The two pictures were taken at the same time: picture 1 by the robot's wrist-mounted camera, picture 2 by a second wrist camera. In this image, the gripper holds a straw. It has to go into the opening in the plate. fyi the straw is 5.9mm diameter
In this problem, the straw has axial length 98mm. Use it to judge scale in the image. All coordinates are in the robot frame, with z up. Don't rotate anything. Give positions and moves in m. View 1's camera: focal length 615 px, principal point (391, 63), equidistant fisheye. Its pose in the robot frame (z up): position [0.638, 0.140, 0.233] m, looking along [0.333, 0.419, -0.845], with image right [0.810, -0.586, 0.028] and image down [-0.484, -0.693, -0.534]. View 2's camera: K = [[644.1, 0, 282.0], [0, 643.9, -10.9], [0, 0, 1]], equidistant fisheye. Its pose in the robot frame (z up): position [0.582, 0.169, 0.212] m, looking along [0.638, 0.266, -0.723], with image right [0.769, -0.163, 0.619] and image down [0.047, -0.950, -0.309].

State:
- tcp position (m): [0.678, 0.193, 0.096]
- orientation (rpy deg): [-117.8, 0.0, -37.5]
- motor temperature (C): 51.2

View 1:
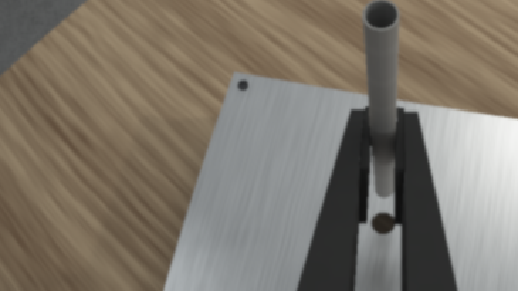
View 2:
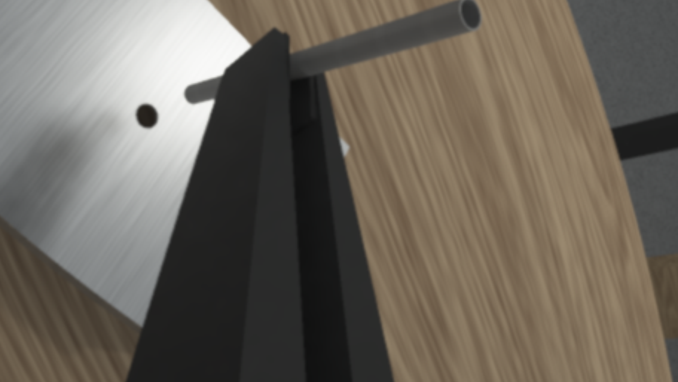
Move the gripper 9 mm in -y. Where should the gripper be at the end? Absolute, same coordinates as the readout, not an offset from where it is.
[0.678, 0.184, 0.096]

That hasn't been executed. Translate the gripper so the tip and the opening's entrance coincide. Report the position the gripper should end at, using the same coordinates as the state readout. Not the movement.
[0.677, 0.191, 0.069]
